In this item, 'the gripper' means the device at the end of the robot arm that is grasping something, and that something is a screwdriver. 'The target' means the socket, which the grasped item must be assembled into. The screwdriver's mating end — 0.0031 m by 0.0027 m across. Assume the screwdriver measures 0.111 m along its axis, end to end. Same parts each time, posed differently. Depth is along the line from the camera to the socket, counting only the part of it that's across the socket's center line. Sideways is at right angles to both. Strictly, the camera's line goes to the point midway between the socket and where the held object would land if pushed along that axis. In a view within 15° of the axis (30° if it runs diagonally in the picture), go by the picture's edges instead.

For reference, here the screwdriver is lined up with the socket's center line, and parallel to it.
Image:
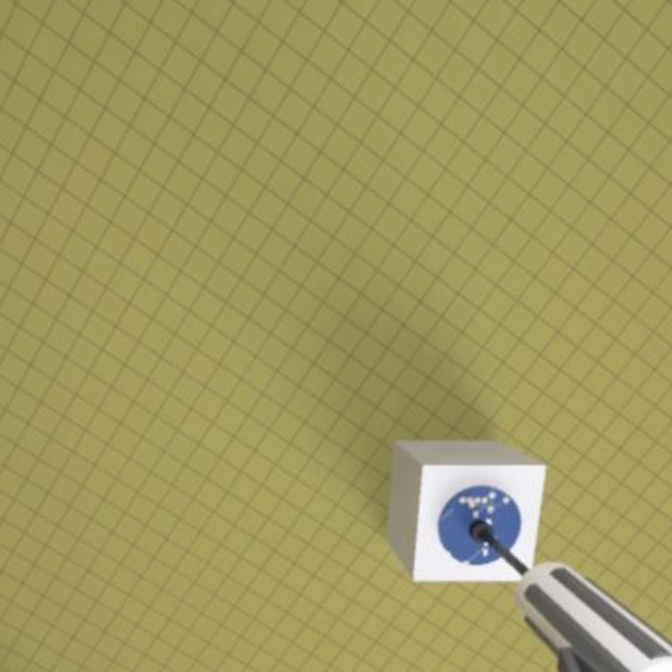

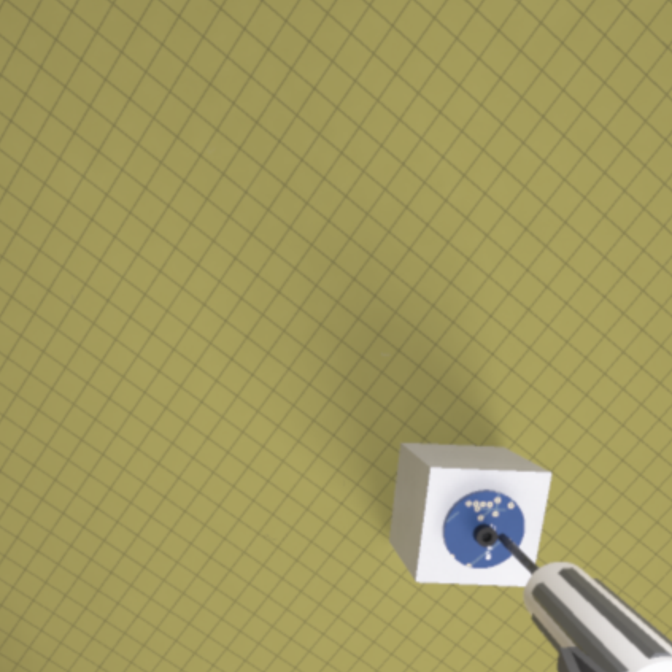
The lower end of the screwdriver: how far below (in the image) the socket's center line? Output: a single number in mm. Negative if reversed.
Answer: -2.1

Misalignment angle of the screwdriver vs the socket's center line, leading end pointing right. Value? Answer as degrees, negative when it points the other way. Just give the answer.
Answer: 3

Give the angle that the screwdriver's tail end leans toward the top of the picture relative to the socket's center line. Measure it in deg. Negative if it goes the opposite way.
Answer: 0
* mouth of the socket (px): [487, 537]

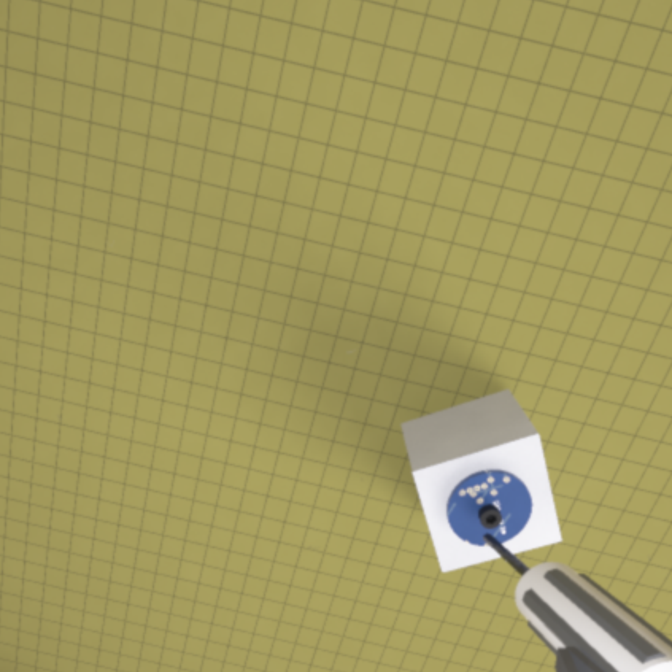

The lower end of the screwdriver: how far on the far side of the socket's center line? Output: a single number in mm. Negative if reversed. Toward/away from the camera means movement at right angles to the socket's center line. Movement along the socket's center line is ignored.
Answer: 2.4

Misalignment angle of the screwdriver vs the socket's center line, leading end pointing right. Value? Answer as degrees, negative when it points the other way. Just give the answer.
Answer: -11

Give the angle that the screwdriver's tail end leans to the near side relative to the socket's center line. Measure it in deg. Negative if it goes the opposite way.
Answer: 7
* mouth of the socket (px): [491, 519]

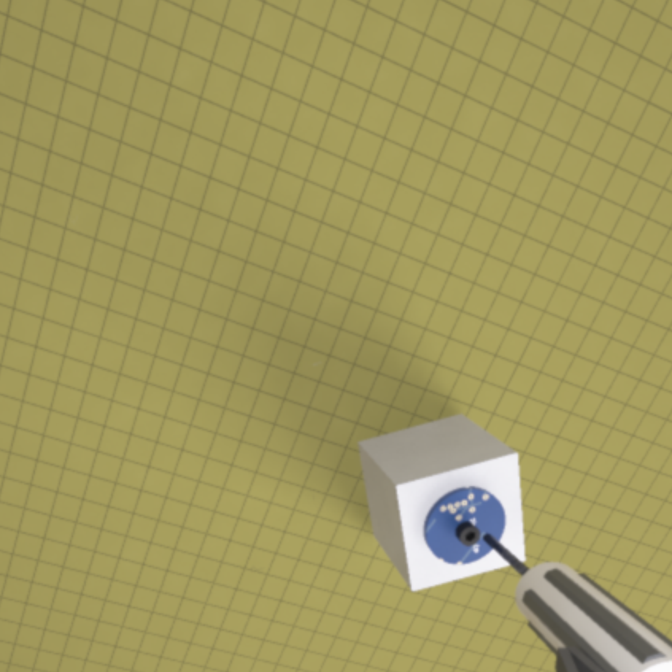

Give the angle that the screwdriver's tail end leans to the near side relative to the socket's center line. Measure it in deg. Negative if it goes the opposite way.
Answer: 10
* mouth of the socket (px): [470, 536]

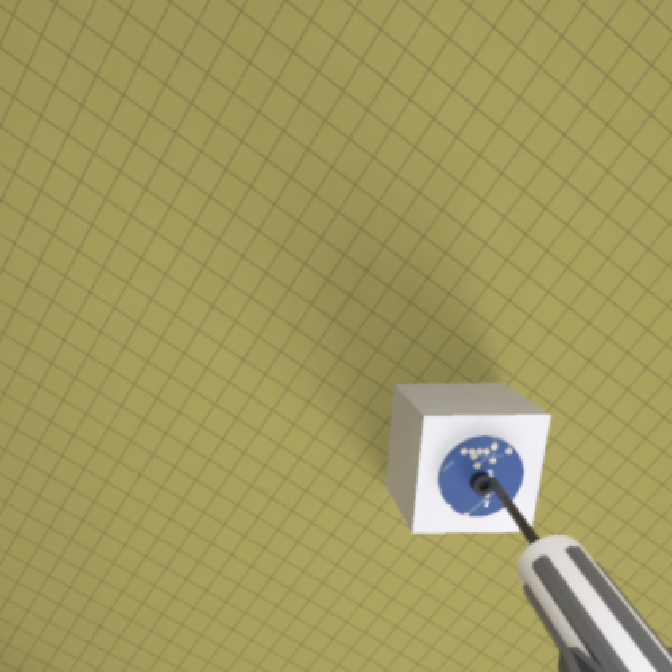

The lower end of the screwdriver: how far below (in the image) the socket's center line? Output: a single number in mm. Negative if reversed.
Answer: -3.9

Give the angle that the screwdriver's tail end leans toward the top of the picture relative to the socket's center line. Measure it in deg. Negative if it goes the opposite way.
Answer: -6
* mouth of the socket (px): [484, 486]

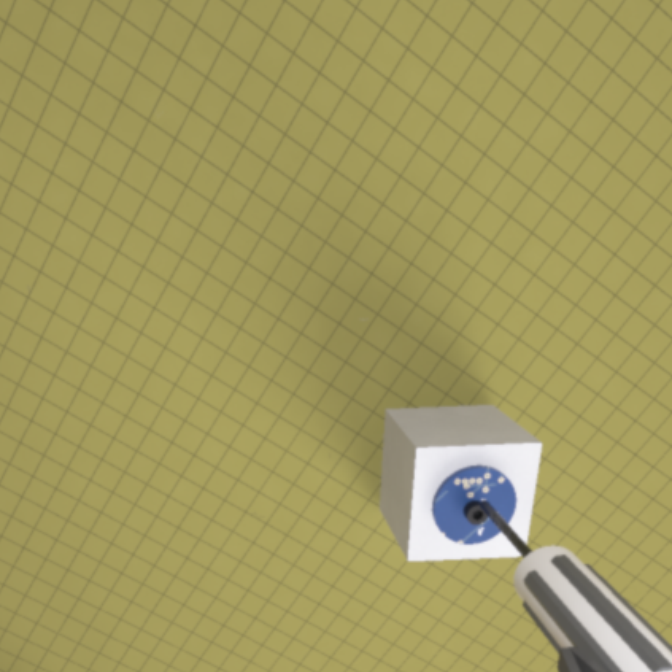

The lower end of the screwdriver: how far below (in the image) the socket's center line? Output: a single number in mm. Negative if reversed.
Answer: -5.1

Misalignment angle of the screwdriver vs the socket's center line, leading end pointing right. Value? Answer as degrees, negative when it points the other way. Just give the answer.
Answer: 0

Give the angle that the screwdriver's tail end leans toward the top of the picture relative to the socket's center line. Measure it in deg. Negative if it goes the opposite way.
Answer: 0
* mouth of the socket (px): [478, 515]
